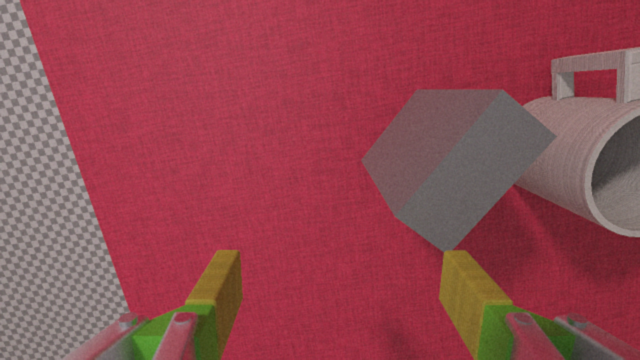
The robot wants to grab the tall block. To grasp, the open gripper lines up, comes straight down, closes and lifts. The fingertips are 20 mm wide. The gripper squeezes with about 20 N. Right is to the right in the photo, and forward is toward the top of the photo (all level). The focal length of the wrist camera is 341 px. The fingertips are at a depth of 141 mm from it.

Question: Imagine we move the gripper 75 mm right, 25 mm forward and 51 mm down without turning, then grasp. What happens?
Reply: A finger hits the tall block on the way in.

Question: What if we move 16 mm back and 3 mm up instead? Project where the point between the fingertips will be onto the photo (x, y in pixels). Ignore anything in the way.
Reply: (341, 314)

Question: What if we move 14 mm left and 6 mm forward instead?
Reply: (308, 262)
